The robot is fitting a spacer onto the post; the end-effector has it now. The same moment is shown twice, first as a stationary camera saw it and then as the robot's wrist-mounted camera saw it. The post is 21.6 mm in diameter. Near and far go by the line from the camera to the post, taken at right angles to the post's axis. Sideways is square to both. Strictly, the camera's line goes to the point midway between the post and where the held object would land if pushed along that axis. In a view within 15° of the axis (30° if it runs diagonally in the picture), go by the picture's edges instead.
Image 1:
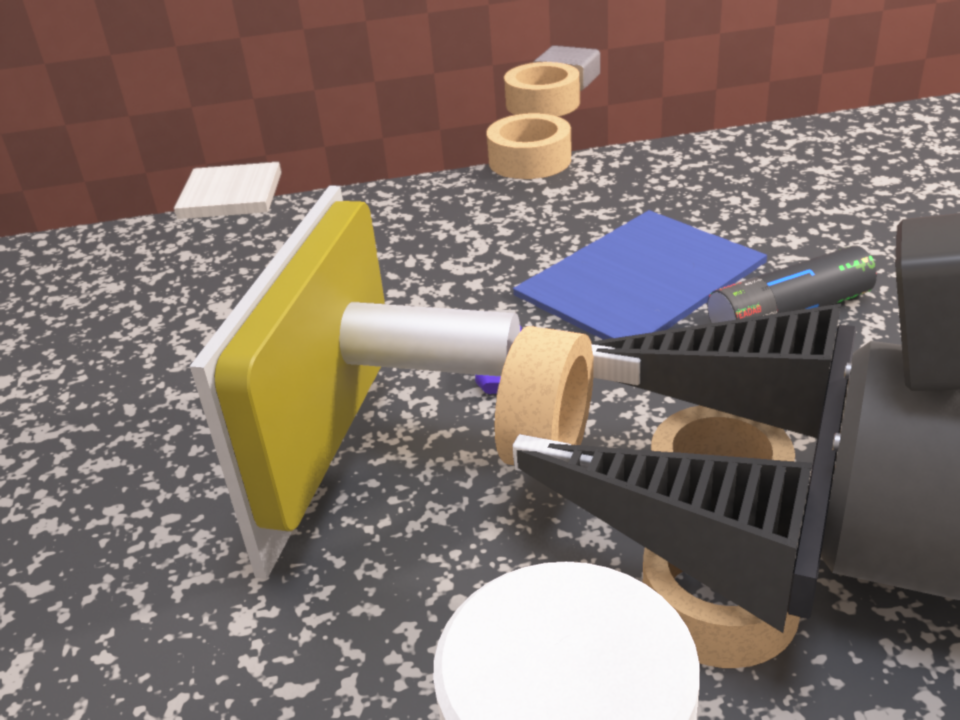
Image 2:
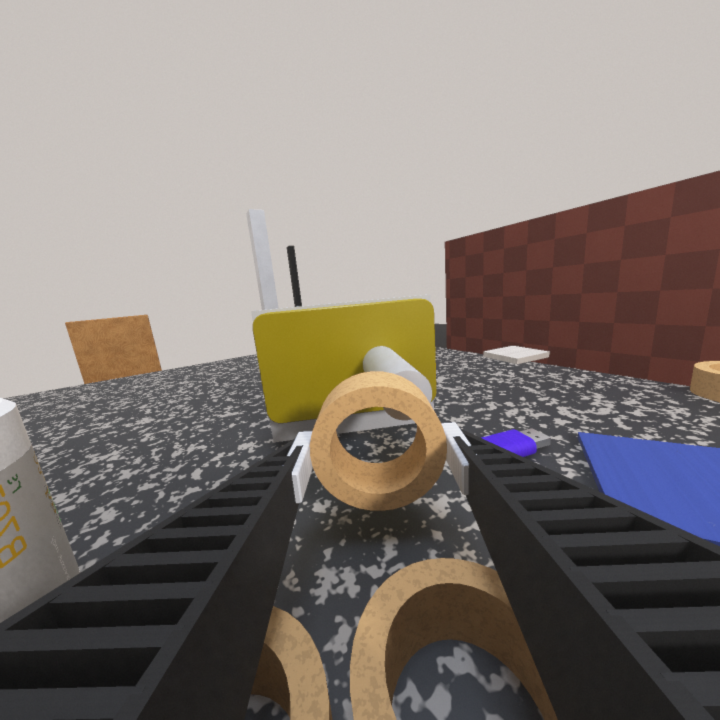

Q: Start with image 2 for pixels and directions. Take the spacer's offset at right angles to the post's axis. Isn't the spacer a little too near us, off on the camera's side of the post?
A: No
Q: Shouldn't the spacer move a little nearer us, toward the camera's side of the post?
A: Yes
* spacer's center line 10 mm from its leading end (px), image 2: x=377, y=439
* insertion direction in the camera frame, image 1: [-0.97, -0.08, 0.23]
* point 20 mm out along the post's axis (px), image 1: x=572, y=349
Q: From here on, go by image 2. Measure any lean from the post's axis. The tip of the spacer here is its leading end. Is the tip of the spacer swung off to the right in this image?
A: Yes.
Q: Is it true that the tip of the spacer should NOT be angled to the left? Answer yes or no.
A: no
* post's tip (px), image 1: x=513, y=345
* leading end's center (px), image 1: x=519, y=395
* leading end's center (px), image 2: x=376, y=426
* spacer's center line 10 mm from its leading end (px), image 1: x=548, y=400
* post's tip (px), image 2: x=406, y=395
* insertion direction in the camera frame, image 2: [-0.12, -0.22, 0.97]
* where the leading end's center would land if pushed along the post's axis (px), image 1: x=506, y=393
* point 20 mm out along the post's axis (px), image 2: x=422, y=415
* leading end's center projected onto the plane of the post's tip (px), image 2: x=374, y=422
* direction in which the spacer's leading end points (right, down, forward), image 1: [-0.93, -0.15, 0.34]
